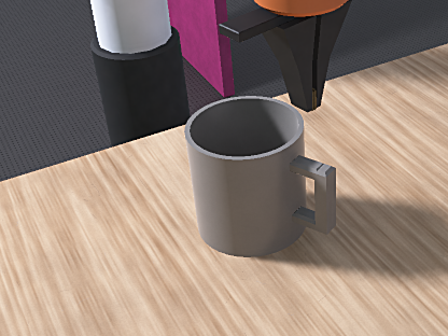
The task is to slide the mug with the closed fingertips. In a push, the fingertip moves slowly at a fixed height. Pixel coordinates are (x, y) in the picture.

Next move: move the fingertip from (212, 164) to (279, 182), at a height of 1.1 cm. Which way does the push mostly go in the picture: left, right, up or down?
right

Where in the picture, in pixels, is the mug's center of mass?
(256, 185)

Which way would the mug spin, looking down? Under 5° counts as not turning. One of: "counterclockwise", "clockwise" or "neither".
clockwise
